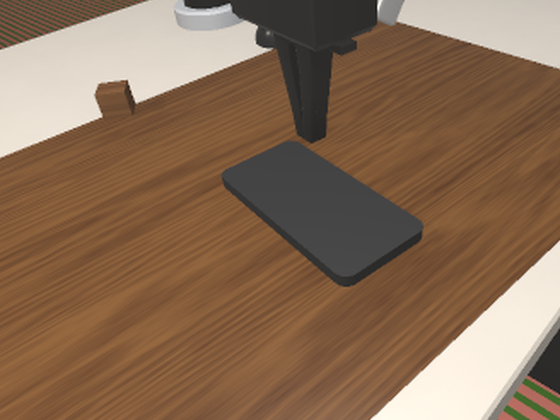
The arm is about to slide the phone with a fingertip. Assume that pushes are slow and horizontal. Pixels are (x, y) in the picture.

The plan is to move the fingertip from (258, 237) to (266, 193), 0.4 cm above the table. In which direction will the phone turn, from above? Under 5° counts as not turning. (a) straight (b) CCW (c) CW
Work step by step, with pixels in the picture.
In the picture, it goes mostly up.
The center of mass is at (314, 202).
The push's line passes left of the center of mass.
Pushing up, left of the center of mass, turns it clockwise.
Answer: c
